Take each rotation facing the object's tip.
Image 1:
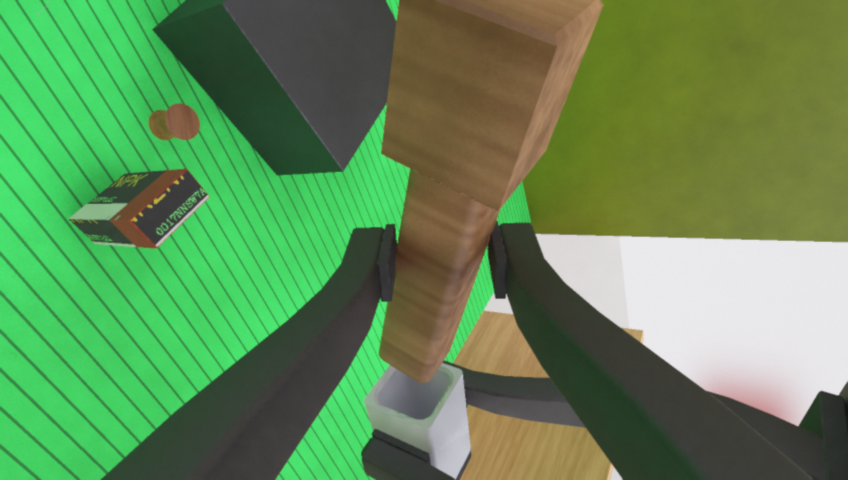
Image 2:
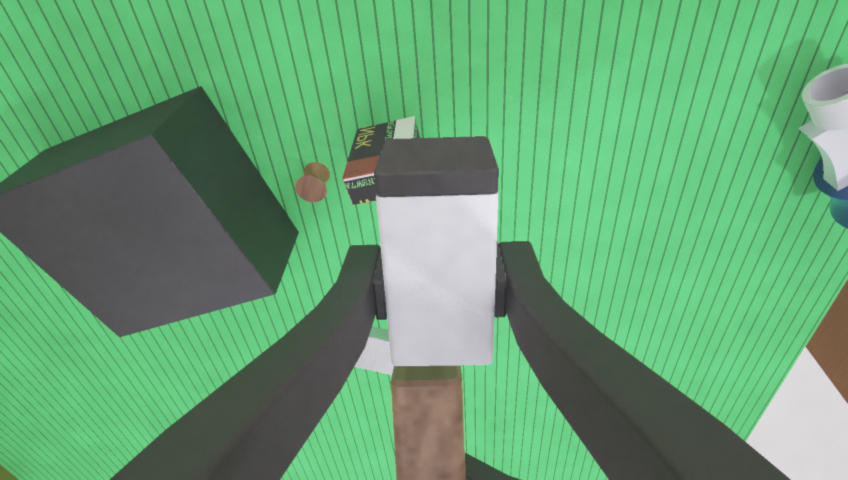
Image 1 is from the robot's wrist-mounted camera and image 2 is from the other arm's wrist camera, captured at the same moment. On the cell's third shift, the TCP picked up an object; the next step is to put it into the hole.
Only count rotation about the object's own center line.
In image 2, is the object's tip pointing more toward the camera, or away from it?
toward
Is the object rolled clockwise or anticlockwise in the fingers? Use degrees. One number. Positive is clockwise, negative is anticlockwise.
-29
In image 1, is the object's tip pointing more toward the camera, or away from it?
away
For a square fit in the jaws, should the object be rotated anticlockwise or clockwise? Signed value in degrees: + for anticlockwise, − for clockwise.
-29
